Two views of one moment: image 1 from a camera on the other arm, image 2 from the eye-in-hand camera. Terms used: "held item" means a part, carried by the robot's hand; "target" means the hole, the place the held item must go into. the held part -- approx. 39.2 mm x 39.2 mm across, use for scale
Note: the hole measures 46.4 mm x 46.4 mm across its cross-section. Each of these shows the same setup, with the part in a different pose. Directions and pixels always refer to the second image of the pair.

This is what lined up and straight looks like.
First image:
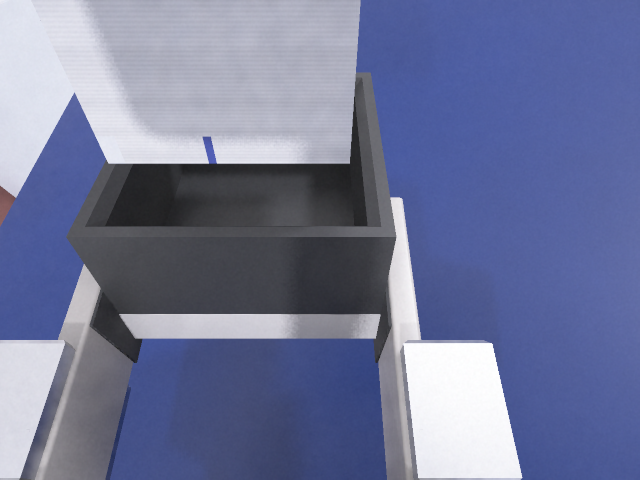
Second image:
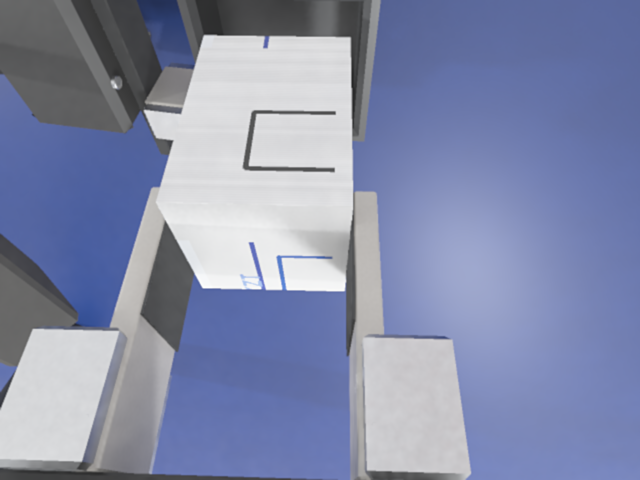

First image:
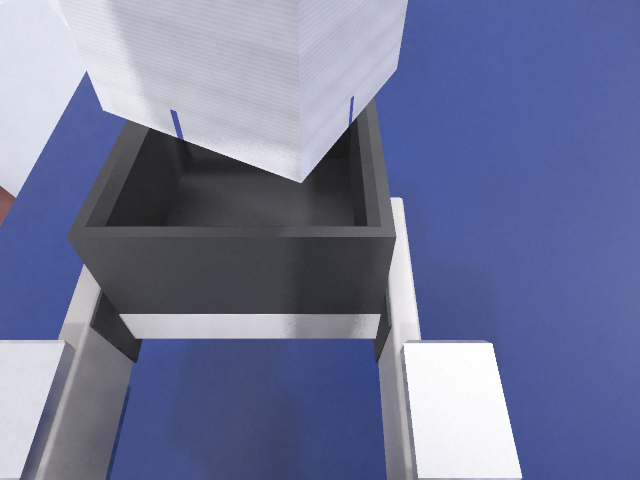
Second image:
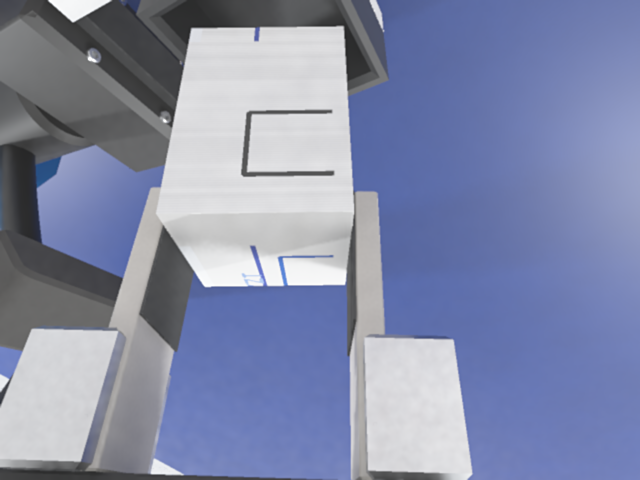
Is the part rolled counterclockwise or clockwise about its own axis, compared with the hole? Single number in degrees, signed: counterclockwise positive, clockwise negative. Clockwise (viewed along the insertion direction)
-28
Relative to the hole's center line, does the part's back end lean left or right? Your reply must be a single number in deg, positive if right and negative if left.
1
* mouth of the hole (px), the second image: (272, 50)

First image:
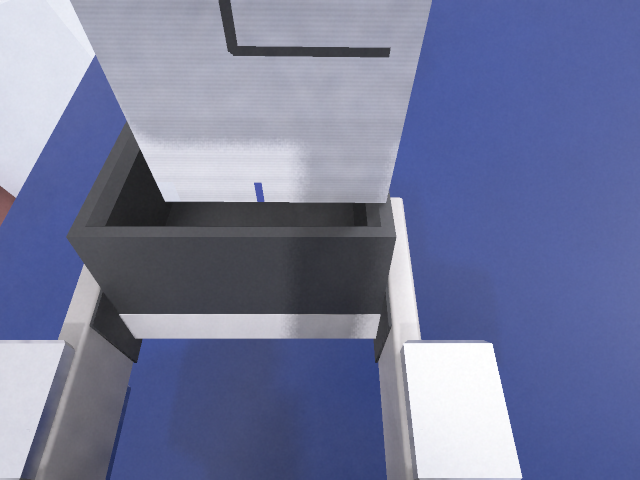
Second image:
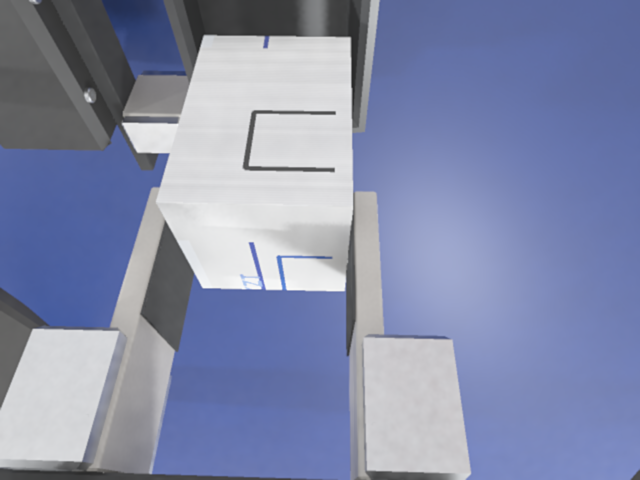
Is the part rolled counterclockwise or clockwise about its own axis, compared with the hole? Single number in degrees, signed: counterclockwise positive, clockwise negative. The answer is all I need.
0
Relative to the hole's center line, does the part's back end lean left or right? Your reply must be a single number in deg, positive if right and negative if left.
-8
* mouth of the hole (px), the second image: (280, 70)

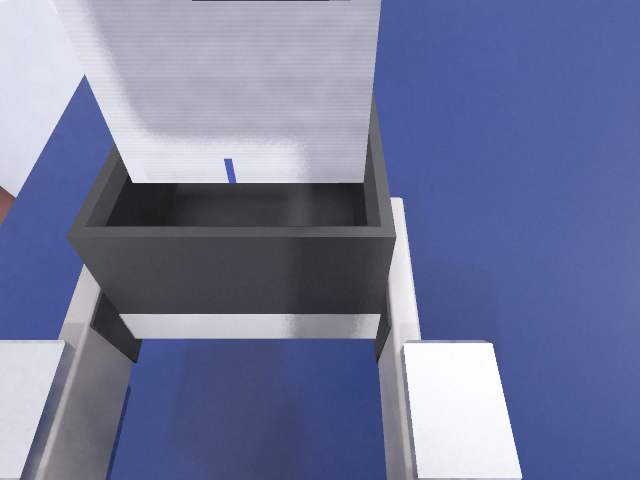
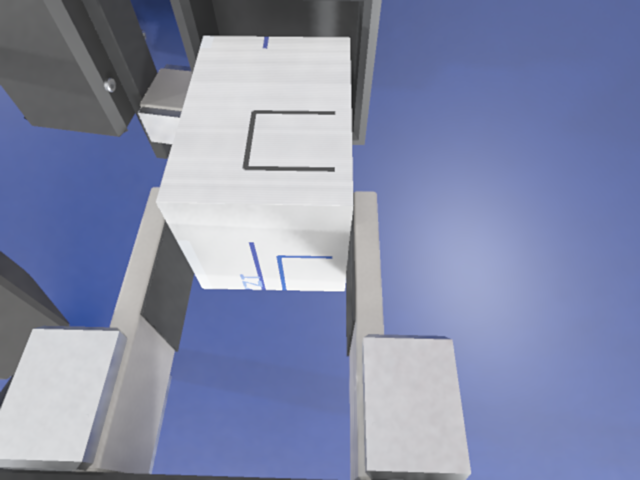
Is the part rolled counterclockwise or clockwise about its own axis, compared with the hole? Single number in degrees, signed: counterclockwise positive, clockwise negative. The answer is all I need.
0
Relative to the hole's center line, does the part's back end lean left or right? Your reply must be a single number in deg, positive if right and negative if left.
0
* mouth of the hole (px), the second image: (282, 79)

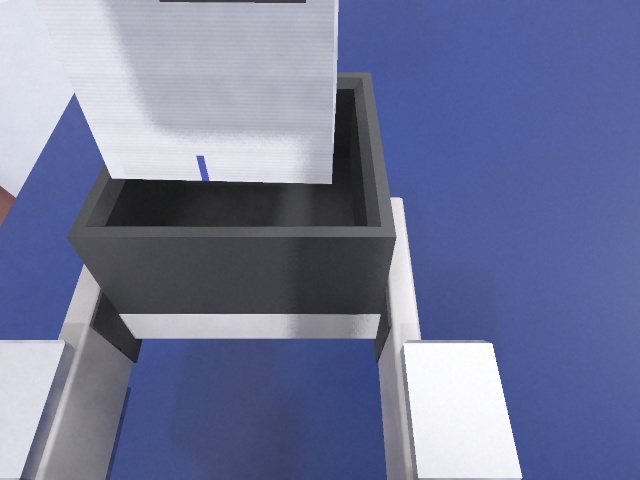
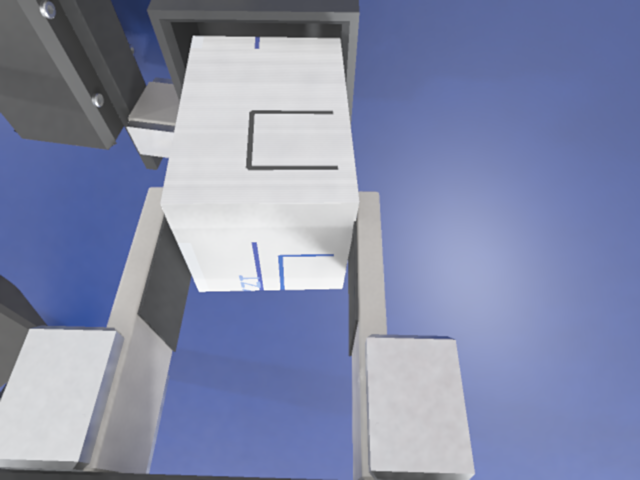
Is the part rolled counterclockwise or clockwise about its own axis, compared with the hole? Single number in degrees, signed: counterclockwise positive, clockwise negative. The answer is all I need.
-3
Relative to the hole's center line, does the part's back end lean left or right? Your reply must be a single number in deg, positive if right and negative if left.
4
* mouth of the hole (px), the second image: (264, 97)
